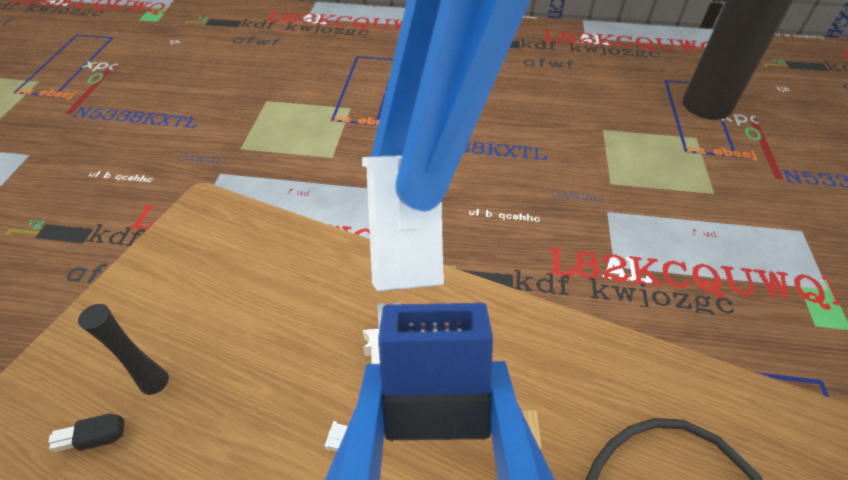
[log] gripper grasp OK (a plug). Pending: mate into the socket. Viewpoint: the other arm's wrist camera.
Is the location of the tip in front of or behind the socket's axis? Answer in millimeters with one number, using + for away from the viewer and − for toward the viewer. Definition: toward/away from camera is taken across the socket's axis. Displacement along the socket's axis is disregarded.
14.3

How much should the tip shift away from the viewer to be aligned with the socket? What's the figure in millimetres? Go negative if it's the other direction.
-14.3

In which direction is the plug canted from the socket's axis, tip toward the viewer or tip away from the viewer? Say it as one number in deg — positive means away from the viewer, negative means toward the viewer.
-13

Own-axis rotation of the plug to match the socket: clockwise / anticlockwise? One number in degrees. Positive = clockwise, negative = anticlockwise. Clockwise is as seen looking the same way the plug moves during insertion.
15

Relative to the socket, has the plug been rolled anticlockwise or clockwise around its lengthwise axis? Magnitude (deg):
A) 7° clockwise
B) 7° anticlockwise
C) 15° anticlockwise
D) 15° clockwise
C

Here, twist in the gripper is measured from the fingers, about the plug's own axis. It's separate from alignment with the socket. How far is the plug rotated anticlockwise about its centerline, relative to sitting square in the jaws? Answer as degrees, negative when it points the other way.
-13

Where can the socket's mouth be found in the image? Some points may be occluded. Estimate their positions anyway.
(434, 320)

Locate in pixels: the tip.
(407, 284)

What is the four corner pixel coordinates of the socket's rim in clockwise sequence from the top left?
(397, 311), (472, 310), (475, 330), (395, 332)

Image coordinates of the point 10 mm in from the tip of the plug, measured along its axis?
(405, 241)

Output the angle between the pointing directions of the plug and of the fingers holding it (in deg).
21

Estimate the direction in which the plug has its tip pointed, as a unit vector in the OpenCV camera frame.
[0.03, 0.99, 0.14]

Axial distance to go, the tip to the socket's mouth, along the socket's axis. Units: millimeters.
1.3 mm

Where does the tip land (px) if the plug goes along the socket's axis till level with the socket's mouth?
(407, 289)

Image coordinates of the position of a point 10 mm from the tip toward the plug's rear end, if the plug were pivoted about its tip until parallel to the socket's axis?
(405, 244)

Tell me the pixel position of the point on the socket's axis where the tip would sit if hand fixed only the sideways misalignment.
(434, 315)
